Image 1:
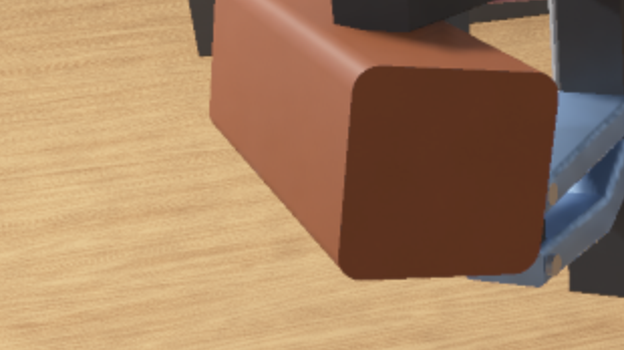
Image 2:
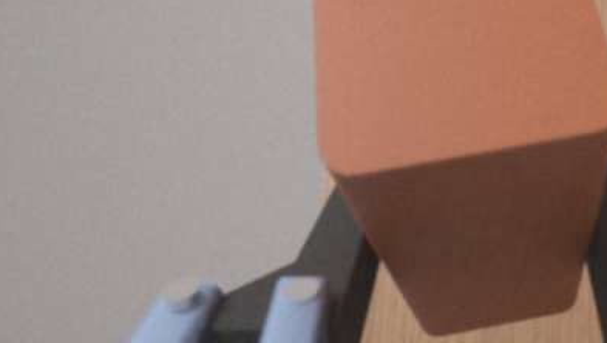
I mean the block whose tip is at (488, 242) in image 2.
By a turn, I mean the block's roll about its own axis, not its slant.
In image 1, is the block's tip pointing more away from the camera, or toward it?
toward
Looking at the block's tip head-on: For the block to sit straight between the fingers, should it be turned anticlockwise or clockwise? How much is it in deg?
anticlockwise, 10 degrees
